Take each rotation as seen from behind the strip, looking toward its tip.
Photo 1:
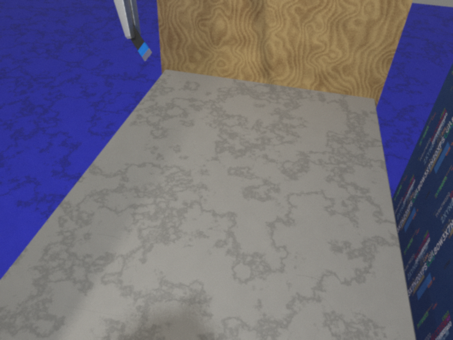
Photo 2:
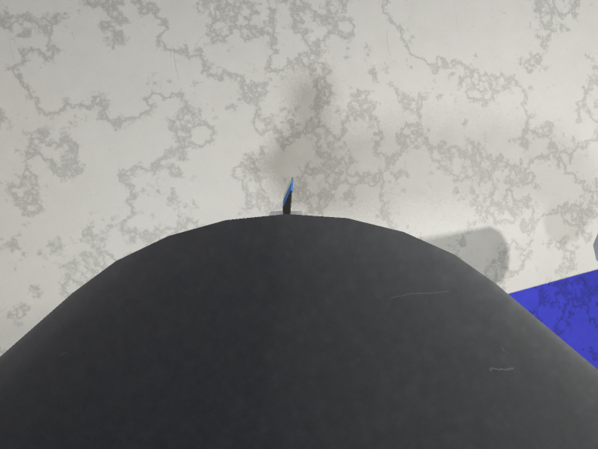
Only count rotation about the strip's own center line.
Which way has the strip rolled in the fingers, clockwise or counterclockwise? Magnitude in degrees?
19 deg clockwise
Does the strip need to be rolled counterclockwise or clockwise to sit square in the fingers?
Counterclockwise
